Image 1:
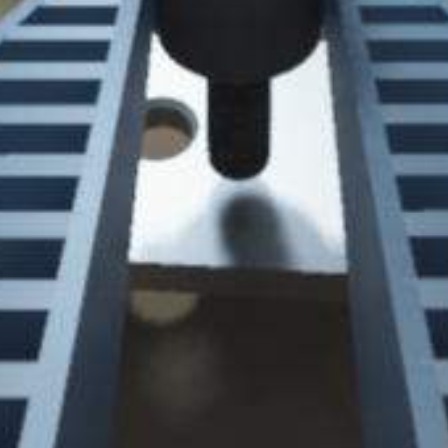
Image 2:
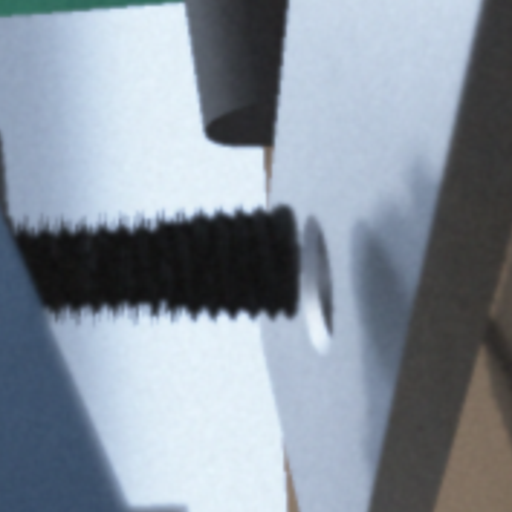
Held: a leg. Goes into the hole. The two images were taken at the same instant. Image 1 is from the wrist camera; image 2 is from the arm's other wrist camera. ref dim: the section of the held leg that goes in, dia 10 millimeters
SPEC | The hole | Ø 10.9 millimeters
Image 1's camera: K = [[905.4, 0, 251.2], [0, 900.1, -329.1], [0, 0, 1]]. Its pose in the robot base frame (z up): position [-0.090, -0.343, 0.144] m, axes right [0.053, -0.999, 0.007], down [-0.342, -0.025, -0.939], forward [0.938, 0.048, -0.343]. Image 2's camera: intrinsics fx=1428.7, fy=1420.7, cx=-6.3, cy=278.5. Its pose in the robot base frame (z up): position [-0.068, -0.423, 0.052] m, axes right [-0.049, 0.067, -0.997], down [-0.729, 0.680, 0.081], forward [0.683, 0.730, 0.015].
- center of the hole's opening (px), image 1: (158, 127)
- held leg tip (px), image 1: (238, 156)
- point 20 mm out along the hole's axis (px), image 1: (155, 29)
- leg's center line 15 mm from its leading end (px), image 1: (239, 73)
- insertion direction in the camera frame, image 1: [-0.01, 0.94, 0.34]
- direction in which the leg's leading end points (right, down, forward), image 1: [-0.01, 0.96, 0.28]
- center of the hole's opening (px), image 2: (316, 284)
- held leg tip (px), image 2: (292, 261)
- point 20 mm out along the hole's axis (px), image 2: (102, 302)
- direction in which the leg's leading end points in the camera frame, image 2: [1.00, -0.04, -0.06]
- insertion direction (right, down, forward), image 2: [1.00, -0.08, -0.02]
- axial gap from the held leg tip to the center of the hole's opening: 5.2 mm
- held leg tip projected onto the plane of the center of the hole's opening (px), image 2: (356, 256)
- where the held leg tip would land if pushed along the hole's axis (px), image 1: (238, 182)

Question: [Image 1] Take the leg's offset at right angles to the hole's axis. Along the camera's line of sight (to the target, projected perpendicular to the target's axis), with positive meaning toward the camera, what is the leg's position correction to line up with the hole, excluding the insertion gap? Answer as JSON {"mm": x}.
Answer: {"mm": -11.0}

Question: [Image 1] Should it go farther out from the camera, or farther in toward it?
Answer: Farther out from the camera, 11.0 mm.

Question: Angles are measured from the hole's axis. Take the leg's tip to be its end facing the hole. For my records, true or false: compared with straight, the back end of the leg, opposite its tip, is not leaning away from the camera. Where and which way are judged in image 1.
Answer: False

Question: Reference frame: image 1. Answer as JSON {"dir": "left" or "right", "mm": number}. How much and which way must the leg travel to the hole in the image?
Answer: {"dir": "left", "mm": 12.3}

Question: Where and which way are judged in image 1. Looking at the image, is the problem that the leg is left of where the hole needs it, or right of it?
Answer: It's right of it.
